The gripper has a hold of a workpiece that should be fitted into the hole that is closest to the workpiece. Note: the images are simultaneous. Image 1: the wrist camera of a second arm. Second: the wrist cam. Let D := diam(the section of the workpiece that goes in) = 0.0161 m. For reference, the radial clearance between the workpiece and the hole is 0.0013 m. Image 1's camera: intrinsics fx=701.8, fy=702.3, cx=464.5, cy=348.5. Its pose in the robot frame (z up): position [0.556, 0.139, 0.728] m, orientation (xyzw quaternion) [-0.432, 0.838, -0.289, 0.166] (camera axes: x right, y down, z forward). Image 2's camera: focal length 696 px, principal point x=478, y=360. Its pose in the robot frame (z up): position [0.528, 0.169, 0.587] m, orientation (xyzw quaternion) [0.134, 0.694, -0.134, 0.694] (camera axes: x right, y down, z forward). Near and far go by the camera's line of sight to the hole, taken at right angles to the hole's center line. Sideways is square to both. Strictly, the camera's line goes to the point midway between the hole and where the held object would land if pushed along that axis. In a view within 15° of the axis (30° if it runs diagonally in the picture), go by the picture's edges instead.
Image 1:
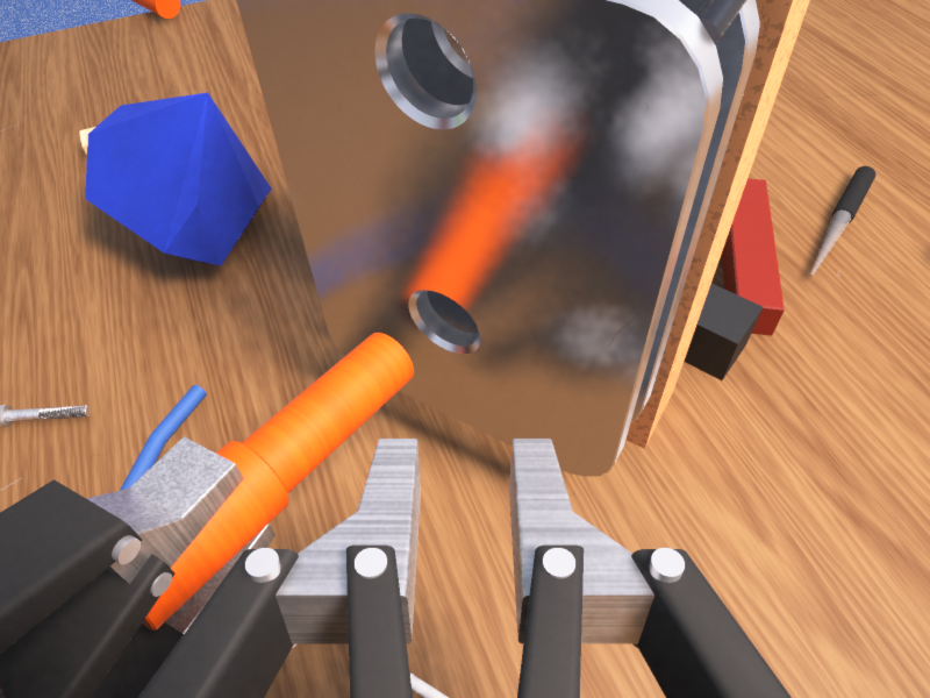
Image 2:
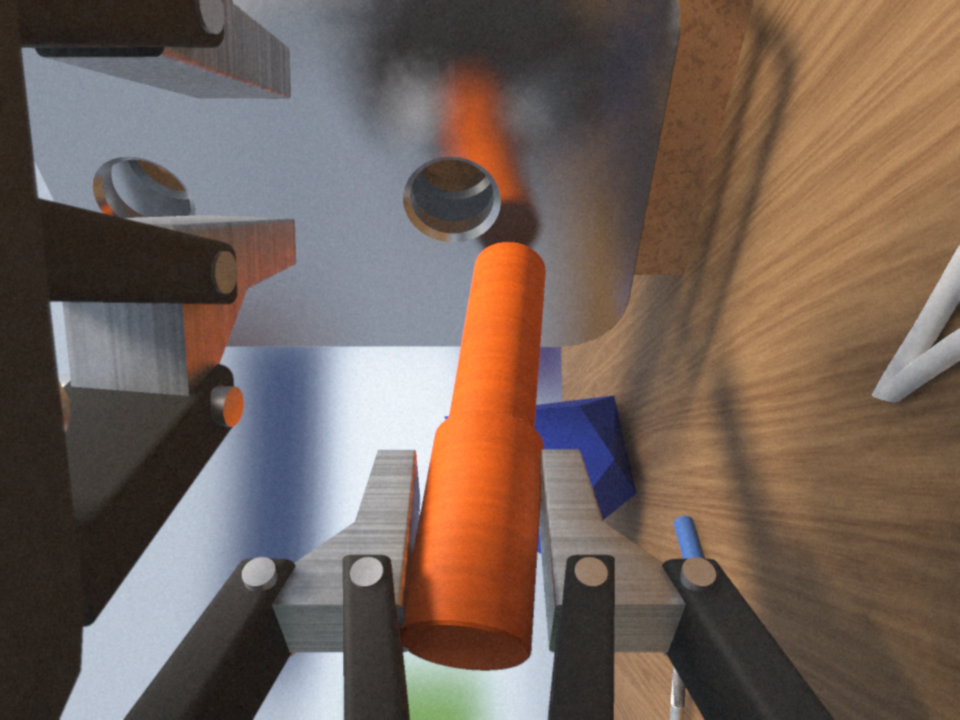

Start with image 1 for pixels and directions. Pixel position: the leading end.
x=390, y=357
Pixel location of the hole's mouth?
x=443, y=322
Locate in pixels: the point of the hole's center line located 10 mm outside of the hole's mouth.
x=422, y=349
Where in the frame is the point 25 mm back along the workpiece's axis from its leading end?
x=325, y=414
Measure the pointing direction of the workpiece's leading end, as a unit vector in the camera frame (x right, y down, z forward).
[0.59, -0.57, 0.58]
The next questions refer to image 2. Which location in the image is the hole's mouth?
x=451, y=201
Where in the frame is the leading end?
x=510, y=270
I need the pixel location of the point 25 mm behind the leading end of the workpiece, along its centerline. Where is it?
x=500, y=352
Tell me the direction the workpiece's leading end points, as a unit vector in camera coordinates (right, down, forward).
[0.11, -0.75, 0.65]
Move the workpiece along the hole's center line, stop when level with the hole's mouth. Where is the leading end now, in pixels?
x=508, y=248
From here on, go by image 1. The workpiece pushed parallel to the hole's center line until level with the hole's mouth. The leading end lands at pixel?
x=407, y=336
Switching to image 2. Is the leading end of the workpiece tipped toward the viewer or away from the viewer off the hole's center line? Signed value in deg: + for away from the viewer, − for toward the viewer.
-5
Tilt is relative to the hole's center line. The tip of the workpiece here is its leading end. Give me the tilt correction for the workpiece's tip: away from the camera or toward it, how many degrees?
Away from the camera, 5°
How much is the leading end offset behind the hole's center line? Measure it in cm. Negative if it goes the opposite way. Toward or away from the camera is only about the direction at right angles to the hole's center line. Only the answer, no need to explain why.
1.27
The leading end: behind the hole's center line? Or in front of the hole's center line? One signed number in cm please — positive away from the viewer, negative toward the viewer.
1.27
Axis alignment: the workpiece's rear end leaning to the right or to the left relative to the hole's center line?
left
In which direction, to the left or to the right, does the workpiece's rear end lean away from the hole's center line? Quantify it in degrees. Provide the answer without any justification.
left, 6°
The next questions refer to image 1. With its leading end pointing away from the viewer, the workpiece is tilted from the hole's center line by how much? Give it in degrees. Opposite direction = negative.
3
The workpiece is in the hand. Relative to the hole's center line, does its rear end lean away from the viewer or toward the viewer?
toward
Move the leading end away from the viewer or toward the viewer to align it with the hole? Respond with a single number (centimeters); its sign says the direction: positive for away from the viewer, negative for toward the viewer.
-1.74
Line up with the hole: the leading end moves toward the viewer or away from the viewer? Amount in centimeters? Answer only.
toward, 1.74 cm
